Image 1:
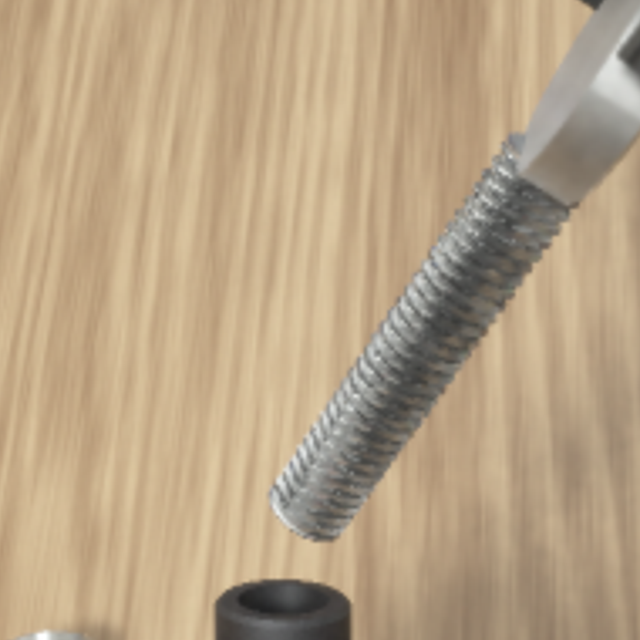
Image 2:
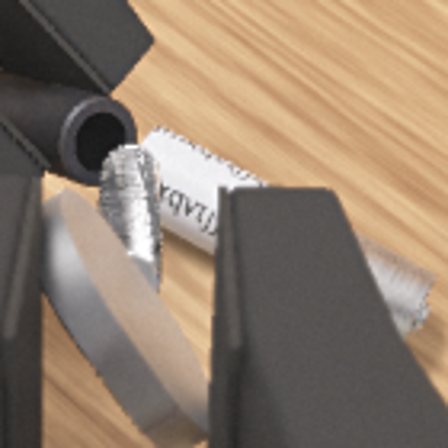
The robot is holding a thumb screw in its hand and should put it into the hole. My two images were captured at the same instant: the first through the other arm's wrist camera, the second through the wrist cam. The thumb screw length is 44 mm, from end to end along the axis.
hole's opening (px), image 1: (283, 599)
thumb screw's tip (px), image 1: (303, 514)
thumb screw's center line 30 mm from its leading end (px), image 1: (556, 152)
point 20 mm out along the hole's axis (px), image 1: (286, 309)
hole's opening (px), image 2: (101, 142)
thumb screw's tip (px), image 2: (131, 171)
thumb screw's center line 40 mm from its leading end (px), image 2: (120, 341)
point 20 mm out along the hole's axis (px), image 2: (215, 177)
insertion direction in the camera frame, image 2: [-0.49, -0.08, 0.87]
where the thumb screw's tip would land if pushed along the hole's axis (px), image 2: (101, 162)
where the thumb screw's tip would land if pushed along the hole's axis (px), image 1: (302, 592)
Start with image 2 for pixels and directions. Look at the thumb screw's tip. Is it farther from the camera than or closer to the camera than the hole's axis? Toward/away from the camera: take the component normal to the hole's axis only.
farther
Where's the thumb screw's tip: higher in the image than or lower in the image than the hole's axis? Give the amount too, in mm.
lower, 1.9 mm
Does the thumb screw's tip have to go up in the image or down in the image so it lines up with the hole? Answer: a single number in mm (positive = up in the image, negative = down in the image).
1.9
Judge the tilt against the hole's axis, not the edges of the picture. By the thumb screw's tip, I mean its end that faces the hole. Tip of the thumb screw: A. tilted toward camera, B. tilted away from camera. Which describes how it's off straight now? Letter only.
B
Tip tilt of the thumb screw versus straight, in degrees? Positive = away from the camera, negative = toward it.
+30.3°
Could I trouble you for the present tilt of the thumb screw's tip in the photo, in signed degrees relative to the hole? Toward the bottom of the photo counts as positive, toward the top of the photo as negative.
-17.0°
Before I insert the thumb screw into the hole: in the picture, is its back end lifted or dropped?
Dropped
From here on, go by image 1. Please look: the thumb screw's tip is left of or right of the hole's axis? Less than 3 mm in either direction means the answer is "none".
none
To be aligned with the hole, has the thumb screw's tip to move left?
yes
